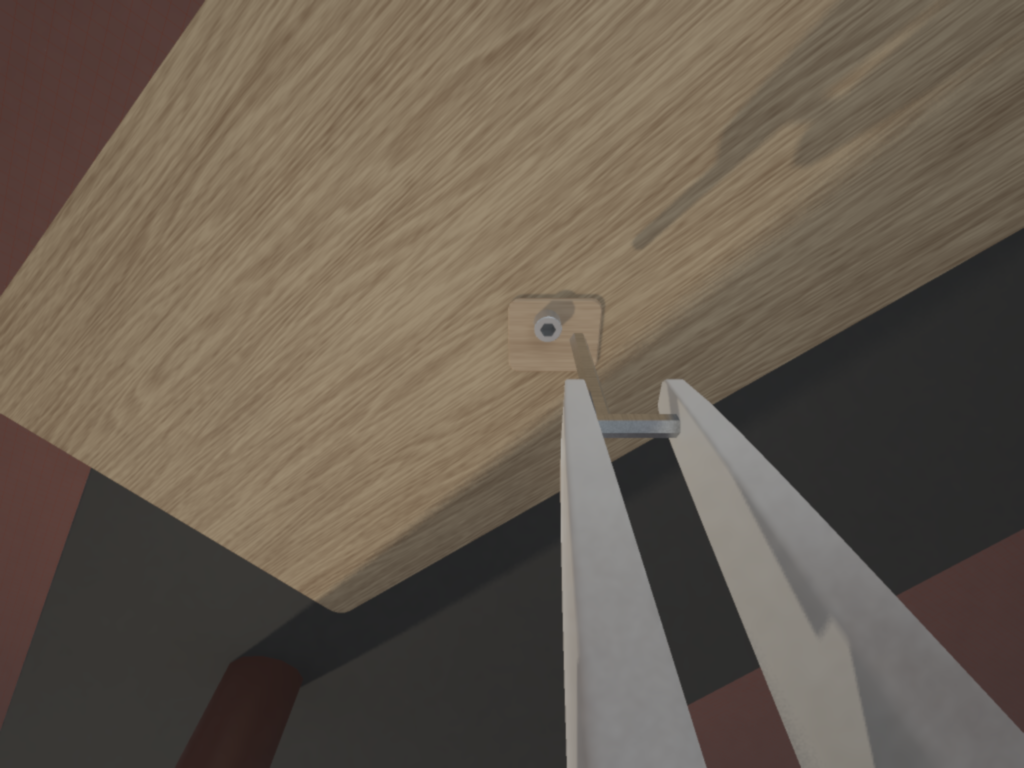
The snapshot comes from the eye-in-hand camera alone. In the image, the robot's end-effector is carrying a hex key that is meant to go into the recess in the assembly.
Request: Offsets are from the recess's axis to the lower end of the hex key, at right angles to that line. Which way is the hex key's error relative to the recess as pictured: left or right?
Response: Right
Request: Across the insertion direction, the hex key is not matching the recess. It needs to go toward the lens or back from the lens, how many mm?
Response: Back from the lens, 5.1 mm.
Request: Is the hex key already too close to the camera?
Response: Yes
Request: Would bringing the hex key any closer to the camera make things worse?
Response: Yes
